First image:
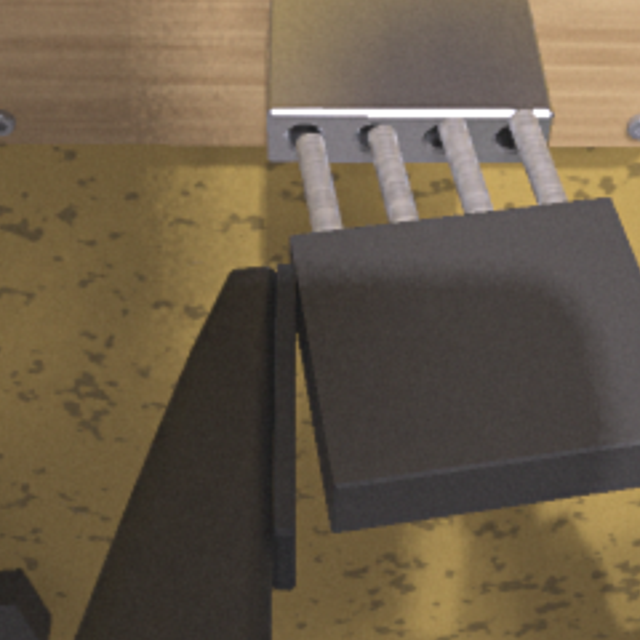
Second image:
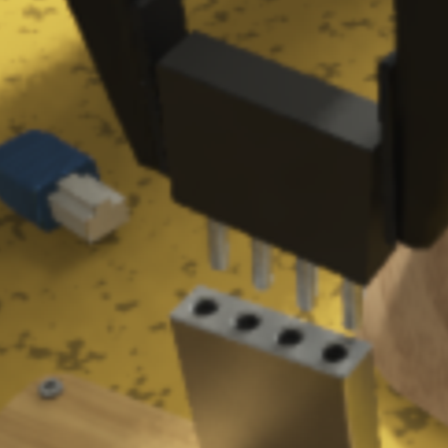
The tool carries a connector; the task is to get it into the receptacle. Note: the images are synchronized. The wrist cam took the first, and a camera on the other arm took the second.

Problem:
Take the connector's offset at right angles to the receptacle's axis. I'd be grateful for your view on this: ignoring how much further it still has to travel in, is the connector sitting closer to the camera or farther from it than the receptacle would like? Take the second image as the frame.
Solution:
farther

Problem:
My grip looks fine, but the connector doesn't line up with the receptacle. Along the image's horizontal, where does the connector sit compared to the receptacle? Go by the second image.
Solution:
To the right of it.

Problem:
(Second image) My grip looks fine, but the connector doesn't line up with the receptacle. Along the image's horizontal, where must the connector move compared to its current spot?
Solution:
To the left of it.

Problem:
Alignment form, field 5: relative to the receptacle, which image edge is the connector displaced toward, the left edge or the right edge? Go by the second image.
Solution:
Right edge

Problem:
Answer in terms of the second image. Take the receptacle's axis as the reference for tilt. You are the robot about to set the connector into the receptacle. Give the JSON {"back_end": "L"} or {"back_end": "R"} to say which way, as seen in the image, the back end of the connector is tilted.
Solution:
{"back_end": "R"}

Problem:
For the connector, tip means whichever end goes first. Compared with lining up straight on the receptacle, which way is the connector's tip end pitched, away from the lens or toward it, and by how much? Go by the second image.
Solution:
Away from the lens, 8°
